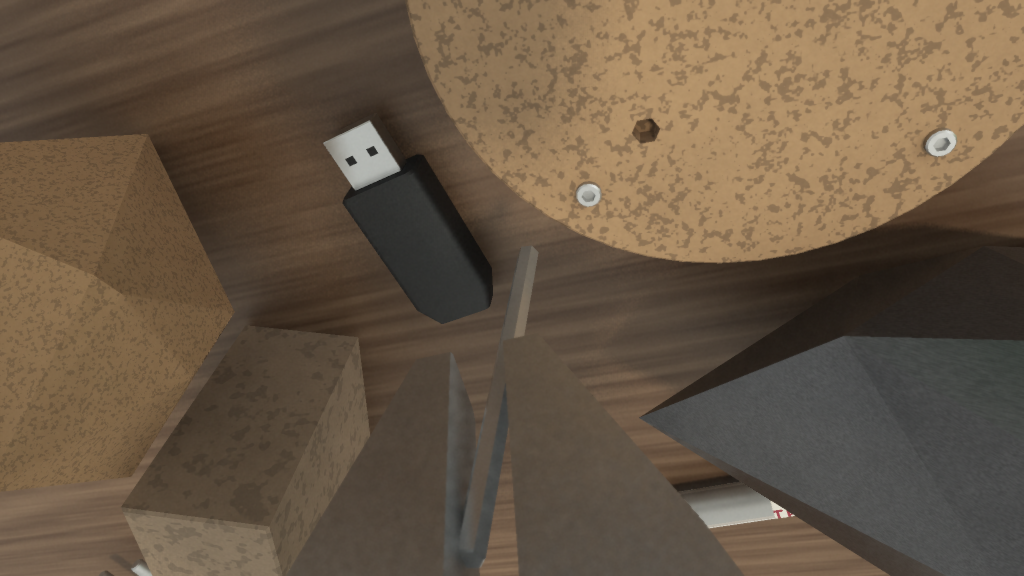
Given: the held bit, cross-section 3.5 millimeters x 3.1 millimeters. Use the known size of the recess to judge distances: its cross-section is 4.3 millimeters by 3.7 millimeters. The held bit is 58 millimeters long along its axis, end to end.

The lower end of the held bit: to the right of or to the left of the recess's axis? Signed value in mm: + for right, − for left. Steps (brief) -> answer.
Tip at (528, 253), recess at (645, 131)
Gap along the axis ≈ 1.7 mm
Pushed straight in, it lands at (529, 247)
Its miss has a component of 105.5 px left
Scale that way ≈ 6.29 px/mm
Offset = 105.5 / 6.29 = 16.8 mm
So: -16.8

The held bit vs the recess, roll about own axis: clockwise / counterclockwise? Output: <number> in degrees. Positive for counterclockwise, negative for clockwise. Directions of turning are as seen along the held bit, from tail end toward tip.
0

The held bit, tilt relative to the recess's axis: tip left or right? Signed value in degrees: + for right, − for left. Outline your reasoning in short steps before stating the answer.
Tip at (528, 253)
50 mm back along its center line: (481, 495)
If it were straight, that would be at (481, 495)
The difference has a component of 0.0 px left
At about 8.97 px/mm, that's 0.0 / 8.97 = 0.0 mm
Its tail end leans asin(0.0 / 50) = 0° that way
So: 0

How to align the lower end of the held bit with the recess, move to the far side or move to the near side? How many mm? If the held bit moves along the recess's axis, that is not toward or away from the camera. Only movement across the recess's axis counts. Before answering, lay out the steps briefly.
Tip at (528, 253), recess at (645, 131)
Gap along the axis ≈ 1.7 mm
Pushed straight in, it lands at (529, 247)
Its miss has a component of 124.4 px to the far side
Scale that way ≈ 5.6 px/mm
Offset = 124.4 / 5.6 = 22.2 mm
So: near side, 22.2 mm
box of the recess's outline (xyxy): [632, 118, 659, 143]
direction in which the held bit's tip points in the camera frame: [0.12, -0.58, 0.81]
